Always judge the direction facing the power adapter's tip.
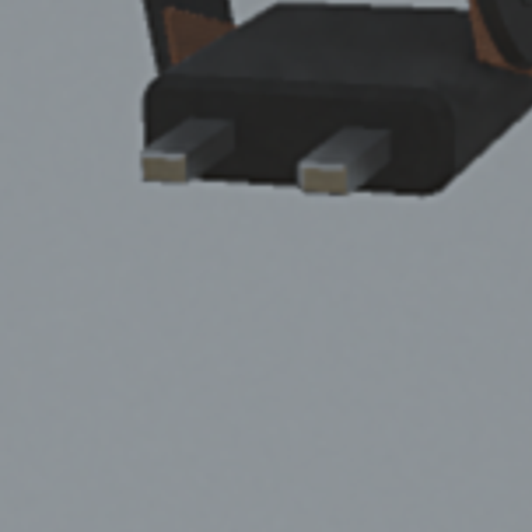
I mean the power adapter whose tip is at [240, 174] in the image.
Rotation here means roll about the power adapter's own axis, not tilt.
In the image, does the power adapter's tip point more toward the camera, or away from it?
toward
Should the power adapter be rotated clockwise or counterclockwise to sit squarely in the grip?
counterclockwise
